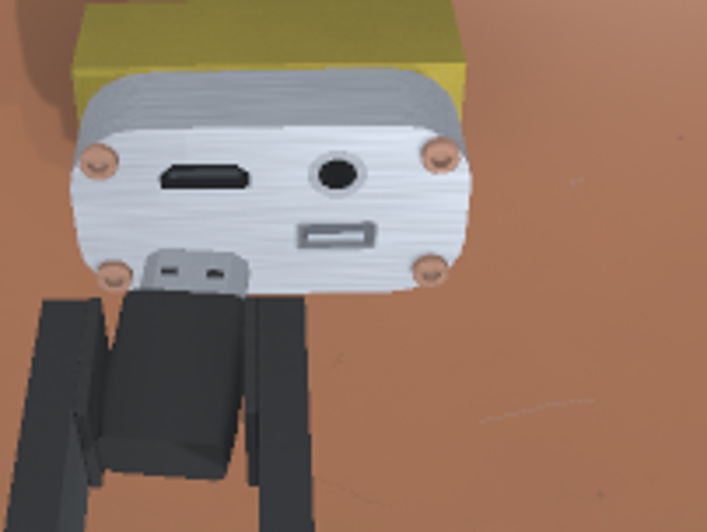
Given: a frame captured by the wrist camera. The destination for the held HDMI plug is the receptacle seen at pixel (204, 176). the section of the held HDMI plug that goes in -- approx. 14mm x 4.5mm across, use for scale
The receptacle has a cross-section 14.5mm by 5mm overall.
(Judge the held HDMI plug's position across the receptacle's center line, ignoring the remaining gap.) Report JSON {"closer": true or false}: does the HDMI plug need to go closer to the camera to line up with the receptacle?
{"closer": false}
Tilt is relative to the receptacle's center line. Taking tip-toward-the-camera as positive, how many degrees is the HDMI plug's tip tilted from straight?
7 degrees
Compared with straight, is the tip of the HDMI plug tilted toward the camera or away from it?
The tip is tilted 7° toward the camera.
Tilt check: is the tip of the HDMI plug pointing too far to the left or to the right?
right
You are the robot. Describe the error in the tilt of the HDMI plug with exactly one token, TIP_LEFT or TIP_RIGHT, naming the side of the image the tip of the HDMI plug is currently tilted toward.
TIP_RIGHT
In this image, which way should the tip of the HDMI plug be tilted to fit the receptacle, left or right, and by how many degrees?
Left, 6 degrees
